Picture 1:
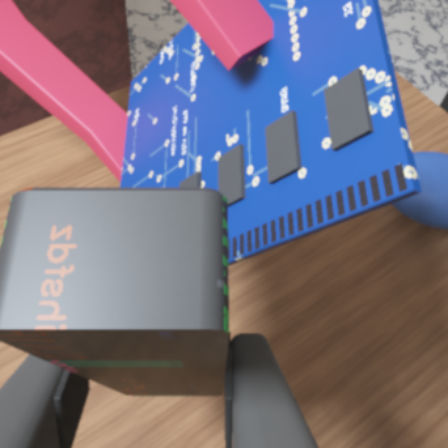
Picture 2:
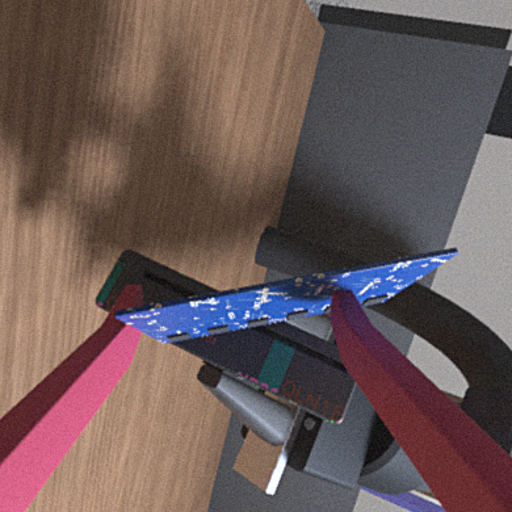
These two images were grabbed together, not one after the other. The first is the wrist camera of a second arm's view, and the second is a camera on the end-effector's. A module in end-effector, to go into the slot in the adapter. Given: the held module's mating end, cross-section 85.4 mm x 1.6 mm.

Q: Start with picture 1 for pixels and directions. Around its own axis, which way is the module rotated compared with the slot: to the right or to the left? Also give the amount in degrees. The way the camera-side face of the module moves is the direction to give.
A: 36° right
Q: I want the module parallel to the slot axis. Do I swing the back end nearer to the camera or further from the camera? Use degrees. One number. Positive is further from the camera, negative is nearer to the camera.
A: 0
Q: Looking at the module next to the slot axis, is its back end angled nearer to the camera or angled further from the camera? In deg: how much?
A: 0°
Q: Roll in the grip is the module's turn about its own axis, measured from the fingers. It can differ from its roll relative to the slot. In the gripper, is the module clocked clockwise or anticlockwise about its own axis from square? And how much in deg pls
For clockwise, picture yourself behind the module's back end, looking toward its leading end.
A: 10° anticlockwise
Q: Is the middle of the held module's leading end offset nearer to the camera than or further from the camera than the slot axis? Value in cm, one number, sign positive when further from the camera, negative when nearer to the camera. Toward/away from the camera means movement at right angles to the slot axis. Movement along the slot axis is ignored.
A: -1.17
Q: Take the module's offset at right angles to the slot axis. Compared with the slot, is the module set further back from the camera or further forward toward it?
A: Further forward
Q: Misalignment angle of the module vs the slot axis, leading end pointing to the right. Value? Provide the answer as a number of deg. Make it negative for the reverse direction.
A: 0
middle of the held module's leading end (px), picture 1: (213, 270)
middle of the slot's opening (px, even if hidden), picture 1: (191, 287)
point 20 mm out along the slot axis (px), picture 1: (193, 194)
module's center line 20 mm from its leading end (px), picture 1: (214, 170)
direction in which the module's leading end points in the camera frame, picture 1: [0.00, 0.86, -0.51]
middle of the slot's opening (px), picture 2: (241, 319)
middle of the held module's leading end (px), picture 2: (273, 321)
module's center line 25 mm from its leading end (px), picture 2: (277, 310)
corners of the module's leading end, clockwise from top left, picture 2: (168, 338), (375, 299), (377, 303), (169, 342)
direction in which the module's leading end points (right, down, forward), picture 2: [0.02, 0.32, 0.95]
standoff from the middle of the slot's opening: 0.02 cm
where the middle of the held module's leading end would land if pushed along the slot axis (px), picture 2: (273, 321)
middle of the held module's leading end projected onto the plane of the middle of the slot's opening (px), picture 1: (213, 271)
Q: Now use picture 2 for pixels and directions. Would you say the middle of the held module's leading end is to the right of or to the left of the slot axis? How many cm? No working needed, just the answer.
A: 1.24 cm right
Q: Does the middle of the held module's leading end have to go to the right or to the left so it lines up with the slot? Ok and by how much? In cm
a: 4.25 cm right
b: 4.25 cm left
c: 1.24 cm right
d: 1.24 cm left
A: d
